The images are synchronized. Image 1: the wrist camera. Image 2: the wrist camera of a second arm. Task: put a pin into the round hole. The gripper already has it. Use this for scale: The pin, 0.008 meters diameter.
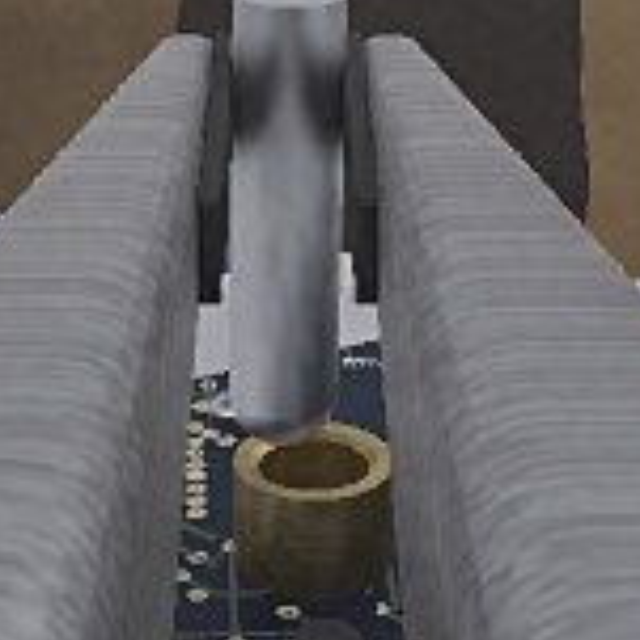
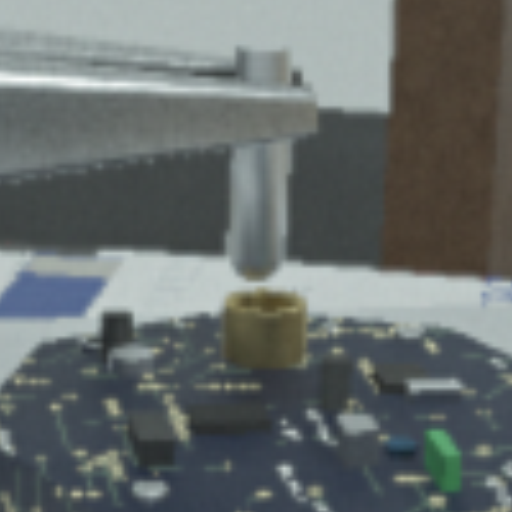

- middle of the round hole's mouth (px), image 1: (313, 459)
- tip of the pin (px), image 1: (282, 438)
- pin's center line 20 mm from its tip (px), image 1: (286, 185)
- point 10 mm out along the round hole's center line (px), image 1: (314, 337)
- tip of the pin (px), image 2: (255, 280)
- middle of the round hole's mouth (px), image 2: (265, 300)
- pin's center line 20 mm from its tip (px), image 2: (260, 144)
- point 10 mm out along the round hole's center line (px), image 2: (268, 233)
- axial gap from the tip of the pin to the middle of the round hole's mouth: 2.3 mm
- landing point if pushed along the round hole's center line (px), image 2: (254, 295)
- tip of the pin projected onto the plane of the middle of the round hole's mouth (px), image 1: (282, 467)
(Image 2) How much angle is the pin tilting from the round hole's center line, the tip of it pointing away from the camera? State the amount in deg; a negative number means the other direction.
+1
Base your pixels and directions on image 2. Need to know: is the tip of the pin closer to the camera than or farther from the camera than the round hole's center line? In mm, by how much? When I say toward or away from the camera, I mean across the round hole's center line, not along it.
2.1 mm farther
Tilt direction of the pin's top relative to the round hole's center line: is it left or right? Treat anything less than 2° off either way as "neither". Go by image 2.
neither
